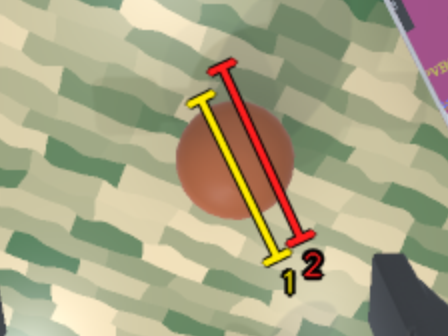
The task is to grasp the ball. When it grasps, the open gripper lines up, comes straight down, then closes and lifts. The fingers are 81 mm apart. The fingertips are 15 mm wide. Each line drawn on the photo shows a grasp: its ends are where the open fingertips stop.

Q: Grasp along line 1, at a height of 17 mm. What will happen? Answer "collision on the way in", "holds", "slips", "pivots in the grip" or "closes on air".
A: holds
